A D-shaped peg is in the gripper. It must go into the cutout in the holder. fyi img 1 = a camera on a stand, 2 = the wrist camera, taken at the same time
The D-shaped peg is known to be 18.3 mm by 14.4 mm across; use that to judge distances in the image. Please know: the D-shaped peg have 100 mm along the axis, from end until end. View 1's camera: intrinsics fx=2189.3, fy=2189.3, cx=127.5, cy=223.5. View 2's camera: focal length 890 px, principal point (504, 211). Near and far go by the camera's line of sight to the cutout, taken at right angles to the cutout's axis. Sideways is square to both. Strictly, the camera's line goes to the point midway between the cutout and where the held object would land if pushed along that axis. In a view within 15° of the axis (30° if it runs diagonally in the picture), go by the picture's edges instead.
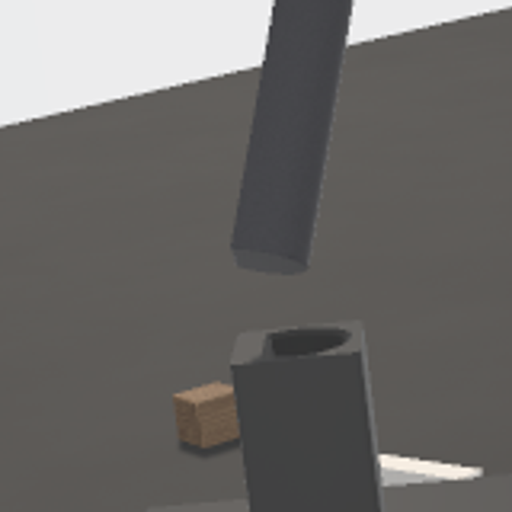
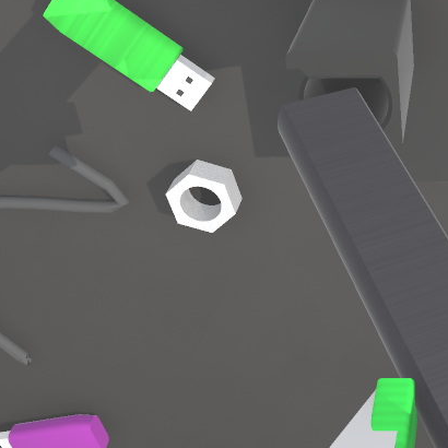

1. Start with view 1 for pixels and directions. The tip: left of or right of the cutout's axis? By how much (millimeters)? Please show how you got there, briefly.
Tip at (260, 262), cutout at (297, 342)
Gap along the axis ≈ 16.7 mm
Pushed straight in, it lands at (271, 348)
Its miss has a component of 26.8 px left
Scale that way ≈ 5.32 px/mm
Offset = 26.8 / 5.32 = 5.0 mm
=> 5.0 mm left

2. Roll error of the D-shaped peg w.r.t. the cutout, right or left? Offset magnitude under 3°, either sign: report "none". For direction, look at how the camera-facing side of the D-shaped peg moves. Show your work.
Across its tip, its midline runs from (222, 256) to (298, 268)
Matched to the cutout, that would run from (222, 256) to (298, 267)
So it's rolled about 0°
=> none

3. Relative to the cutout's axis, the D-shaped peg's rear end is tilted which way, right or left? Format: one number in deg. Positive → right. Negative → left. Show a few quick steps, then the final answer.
Tip at (260, 262)
30 mm back along its center line: (286, 109)
If it were straight, that would be at (239, 104)
The difference has a component of 46.0 px right
At about 5.36 px/mm, that's 46.0 / 5.36 = 8.6 mm
Its rear end leans asin(8.6 / 30) = 17° that way, so its tip points left
=> +17

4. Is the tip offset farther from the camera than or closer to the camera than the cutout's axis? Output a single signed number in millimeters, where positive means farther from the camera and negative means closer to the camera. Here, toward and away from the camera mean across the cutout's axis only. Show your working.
View 1: tip at (260, 262), cutout at (297, 342)
View 2: tip at (320, 114), cutout at (345, 102)
Let g be the gap along the axis, d the offset away from view 1's camera, and s the offset to the right in view 1
s ≈ -5.0 mm
In view 1 it looks 15.6 mm out along the axis: 0.97 g + 0.24 d = 15.6
In view 2 it looks -4.1 mm across the axis (right is positive): 0.91 d + 0.41 s = -4.1
Solving: g = 16.6 mm, d = -2.3 mm
=> -2.3

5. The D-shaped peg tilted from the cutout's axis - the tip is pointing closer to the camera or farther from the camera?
Closer
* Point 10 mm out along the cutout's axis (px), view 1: (291, 290)
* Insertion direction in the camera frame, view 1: [0.14, 0.97, 0.18]
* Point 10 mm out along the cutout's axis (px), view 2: (340, 122)
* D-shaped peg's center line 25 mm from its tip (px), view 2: (364, 193)
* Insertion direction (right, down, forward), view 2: [-0.03, -0.52, 0.86]
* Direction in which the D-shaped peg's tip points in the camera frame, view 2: [-0.45, -0.66, 0.60]
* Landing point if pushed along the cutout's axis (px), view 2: (331, 83)
